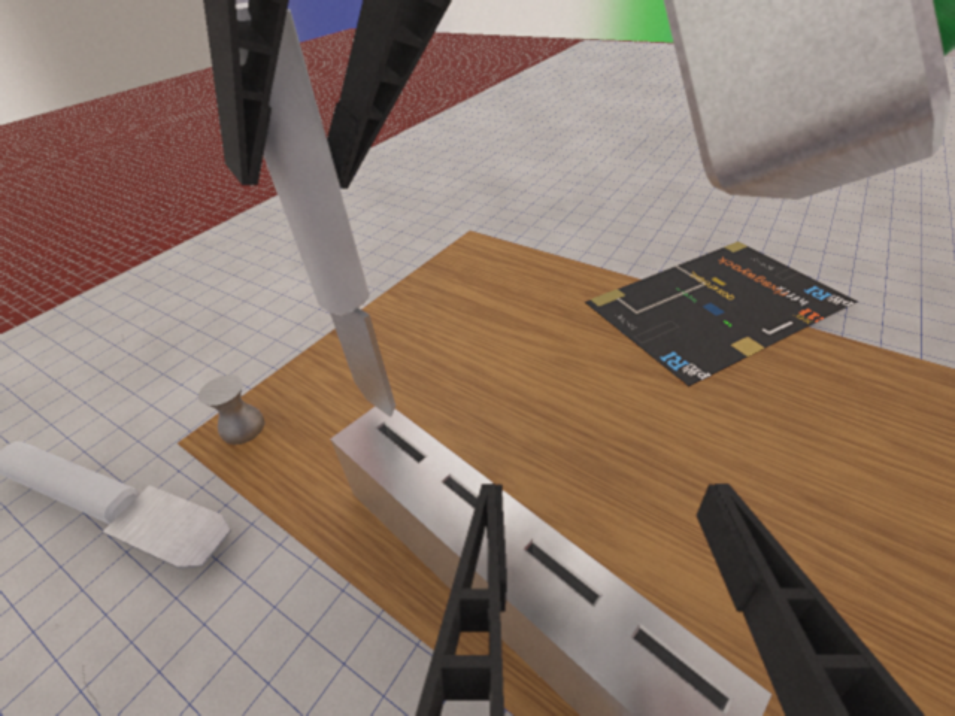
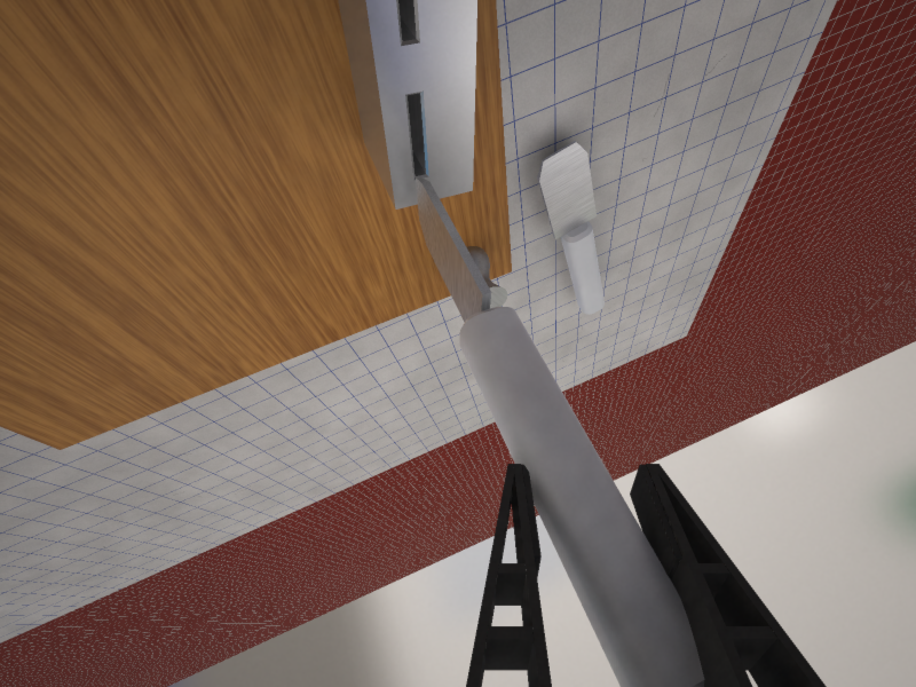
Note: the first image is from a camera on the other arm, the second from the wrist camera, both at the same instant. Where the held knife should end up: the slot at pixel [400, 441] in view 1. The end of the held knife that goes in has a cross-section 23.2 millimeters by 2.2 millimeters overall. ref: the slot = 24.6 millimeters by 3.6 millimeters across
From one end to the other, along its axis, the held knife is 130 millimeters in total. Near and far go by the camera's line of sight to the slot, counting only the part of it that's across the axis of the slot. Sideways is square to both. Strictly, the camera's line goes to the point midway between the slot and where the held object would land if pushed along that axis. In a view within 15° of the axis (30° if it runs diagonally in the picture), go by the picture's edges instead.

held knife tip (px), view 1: (378, 407)
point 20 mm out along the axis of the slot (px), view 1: (391, 406)
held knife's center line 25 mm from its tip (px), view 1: (363, 360)
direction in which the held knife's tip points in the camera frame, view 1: [0.09, 0.75, 0.66]
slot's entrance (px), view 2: (418, 139)
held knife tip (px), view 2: (419, 198)
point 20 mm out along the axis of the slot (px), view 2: (442, 180)
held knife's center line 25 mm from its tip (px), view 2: (448, 255)
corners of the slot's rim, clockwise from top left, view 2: (408, 96), (421, 94), (426, 175), (415, 178)
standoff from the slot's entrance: 6.0 mm
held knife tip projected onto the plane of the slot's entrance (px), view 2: (412, 187)
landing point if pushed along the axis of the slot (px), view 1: (381, 417)
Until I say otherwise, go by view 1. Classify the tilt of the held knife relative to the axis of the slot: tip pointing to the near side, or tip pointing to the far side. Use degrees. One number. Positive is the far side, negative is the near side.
-1
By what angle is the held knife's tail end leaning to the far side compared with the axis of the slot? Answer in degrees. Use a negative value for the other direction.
1
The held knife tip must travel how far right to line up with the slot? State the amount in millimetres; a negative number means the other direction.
4.5
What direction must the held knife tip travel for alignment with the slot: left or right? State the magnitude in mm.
4.5 mm right
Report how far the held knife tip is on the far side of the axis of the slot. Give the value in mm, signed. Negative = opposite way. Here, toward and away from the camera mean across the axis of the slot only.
14.8
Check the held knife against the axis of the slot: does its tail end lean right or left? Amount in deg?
1° left
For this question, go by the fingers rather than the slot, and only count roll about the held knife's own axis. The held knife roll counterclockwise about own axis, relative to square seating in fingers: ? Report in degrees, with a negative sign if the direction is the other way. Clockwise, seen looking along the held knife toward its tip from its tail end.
-1
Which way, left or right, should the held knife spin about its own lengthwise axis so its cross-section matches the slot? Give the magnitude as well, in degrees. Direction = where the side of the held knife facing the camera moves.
0°
